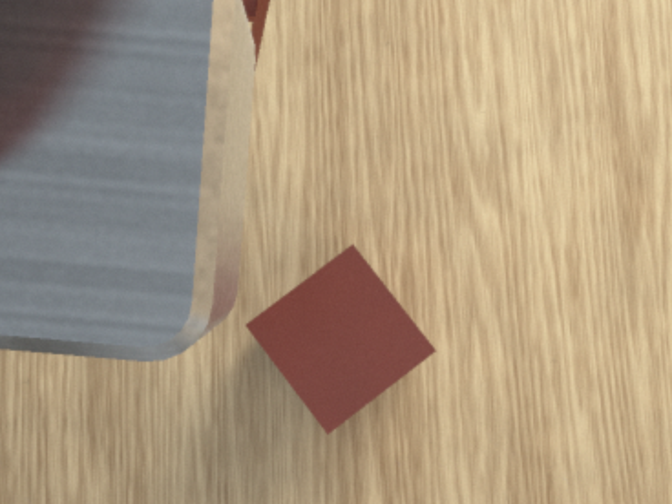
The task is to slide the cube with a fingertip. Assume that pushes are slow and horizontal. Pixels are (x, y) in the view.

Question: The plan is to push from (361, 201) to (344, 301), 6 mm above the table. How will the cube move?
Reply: It slides along with almost no turn.
